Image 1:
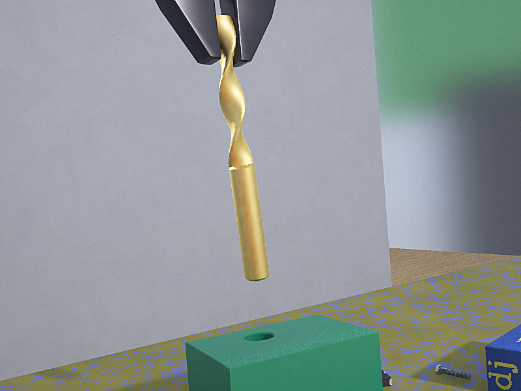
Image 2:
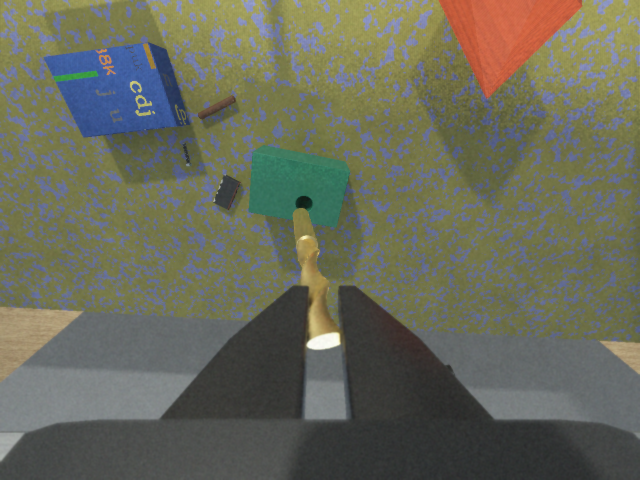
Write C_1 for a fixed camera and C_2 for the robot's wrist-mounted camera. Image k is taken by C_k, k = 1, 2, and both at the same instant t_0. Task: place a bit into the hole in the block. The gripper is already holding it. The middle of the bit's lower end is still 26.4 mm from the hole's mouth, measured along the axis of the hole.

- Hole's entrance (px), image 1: (258, 336)
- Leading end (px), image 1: (257, 278)
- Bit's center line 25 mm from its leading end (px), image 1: (249, 224)
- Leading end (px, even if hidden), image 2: (300, 215)
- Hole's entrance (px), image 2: (304, 204)
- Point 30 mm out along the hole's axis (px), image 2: (301, 219)
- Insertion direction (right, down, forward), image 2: [0.00, -0.46, 0.89]
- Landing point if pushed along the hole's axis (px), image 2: (302, 202)
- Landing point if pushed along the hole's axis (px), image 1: (261, 336)

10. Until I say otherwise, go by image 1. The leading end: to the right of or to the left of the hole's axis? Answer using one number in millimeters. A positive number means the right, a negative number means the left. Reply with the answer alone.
1.5

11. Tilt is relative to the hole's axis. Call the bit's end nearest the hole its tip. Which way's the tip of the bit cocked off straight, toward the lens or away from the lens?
Away

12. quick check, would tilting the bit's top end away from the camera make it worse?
no

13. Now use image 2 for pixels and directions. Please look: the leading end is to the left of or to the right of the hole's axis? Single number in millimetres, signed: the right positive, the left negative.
-1.1

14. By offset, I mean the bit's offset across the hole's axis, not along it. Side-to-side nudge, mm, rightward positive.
1.1 mm
